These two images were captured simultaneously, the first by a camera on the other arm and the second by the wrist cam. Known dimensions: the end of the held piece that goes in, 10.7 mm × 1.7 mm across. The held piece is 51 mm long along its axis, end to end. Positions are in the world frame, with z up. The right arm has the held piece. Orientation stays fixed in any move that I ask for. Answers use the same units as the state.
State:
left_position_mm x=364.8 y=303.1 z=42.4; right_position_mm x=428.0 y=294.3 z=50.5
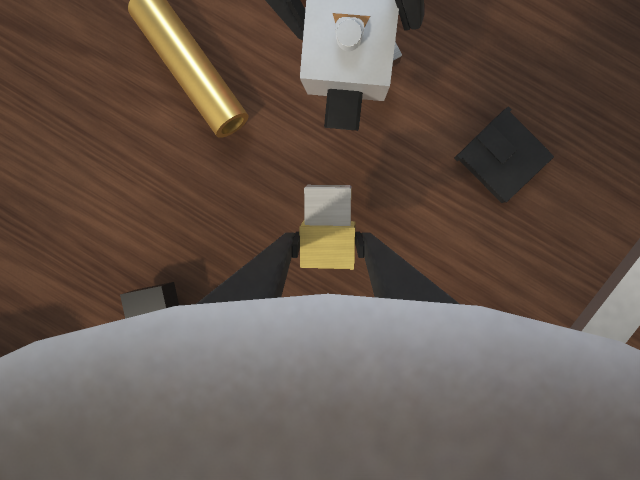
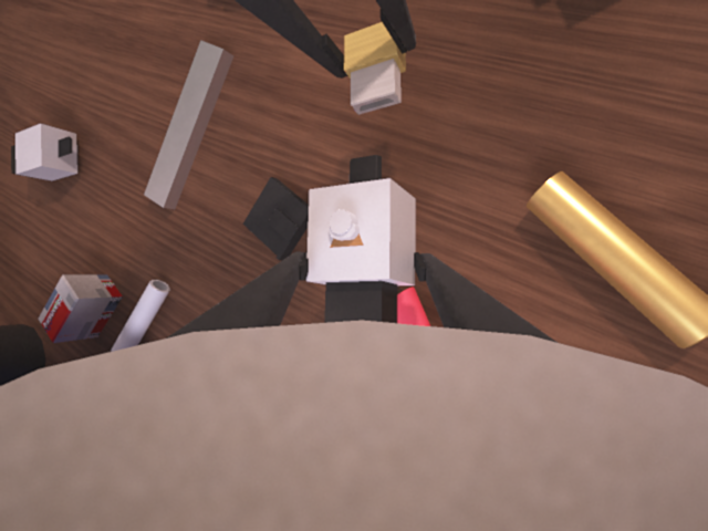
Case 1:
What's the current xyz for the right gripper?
x=428.0 y=294.3 z=50.5
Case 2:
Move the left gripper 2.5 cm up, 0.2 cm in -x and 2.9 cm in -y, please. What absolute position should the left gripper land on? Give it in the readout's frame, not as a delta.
x=362.8 y=274.1 z=67.4
